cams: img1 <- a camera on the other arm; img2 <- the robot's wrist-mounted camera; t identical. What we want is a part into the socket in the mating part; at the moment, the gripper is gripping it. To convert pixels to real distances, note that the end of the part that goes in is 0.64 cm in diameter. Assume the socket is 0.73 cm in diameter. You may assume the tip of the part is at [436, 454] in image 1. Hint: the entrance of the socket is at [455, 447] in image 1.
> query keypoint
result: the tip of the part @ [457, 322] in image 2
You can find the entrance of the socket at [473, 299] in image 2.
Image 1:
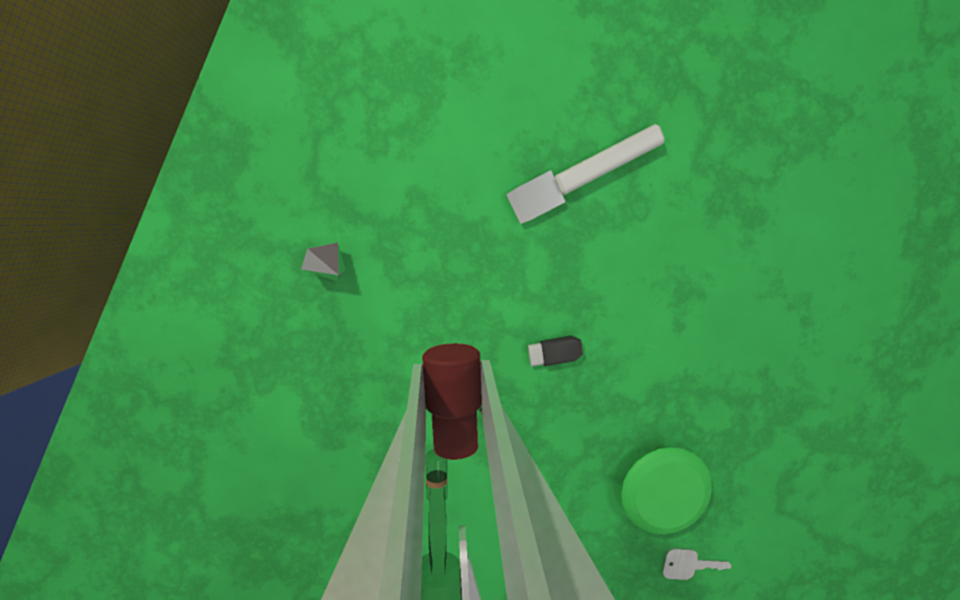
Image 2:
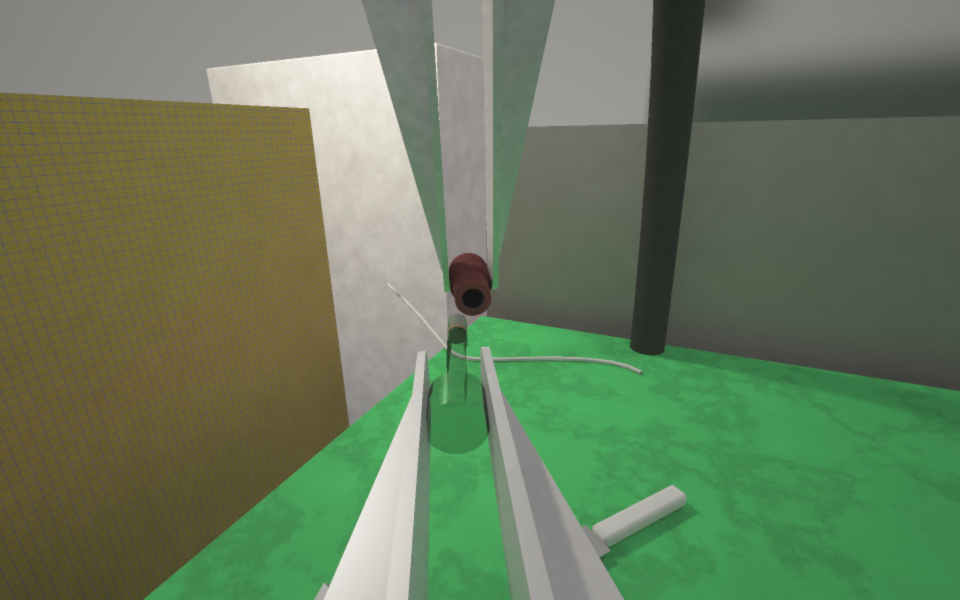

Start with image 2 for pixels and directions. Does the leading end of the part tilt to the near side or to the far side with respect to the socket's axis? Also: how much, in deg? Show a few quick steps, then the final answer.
Leading end at [457, 322]
50 mm back along its center line: [456, 418]
If it were straight, that would be at [465, 414]
The difference has a component of 2.3 px to the far side
At about 3.43 px/mm, that's 2.3 / 3.43 = 0.7 mm
Its tail end leans asin(0.7 / 50) = 1° that way, so its leading end points to the near side
Answer: Near side, 1 deg

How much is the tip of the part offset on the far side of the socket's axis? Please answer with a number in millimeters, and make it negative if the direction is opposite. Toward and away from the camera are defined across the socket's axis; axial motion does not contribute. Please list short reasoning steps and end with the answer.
Image 2: leading end at [457, 322], socket at [473, 299]
Image 1: leading end at [436, 454], socket at [455, 447]
Let g be the gap along the axis, d the offset away from image 2's camera, and s the offset to the right in image 2
s ≈ -6.3 mm
In image 2 it looks 6.7 mm out along the axis: 0.4 g + 0.91 d + 0.05 s = 6.7
In image 1 it looks 1.6 mm out along the axis: 0.86 g - 0.52 d + 0.04 s = 1.6
Solving: g = 5.4 mm, d = 5.3 mm
Answer: 5.3
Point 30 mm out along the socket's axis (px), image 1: [460, 537]
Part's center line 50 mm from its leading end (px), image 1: [438, 591]
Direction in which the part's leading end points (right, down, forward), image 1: [0.00, -0.97, -0.24]
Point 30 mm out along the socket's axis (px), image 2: [480, 340]
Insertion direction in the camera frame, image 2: [-0.07, -0.39, 0.92]
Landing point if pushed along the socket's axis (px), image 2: [456, 315]
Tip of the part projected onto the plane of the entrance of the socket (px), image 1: [435, 437]

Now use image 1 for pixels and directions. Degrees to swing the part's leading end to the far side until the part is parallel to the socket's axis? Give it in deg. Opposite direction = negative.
1

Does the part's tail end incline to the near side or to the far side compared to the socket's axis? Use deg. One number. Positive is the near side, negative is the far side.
-1
